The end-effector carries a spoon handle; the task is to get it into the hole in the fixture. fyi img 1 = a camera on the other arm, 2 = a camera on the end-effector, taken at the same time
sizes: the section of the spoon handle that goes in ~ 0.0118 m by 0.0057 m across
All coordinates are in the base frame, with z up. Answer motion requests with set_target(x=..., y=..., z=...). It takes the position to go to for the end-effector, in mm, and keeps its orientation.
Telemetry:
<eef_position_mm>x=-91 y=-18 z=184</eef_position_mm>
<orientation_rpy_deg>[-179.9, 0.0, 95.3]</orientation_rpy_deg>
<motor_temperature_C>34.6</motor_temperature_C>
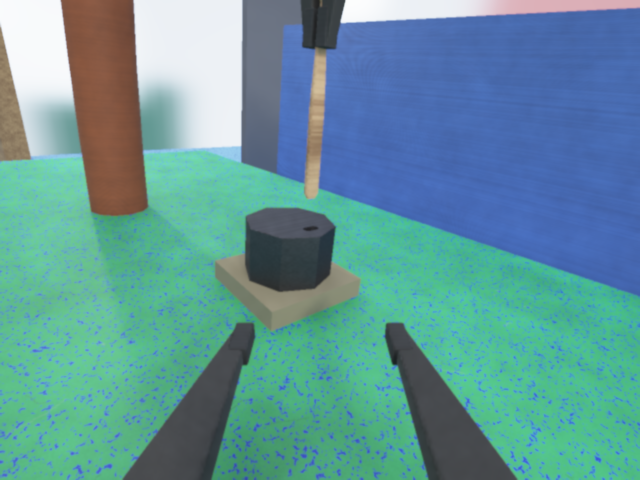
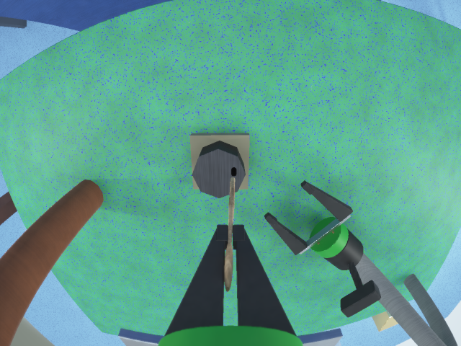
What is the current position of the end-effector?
x=-91 y=-18 z=184
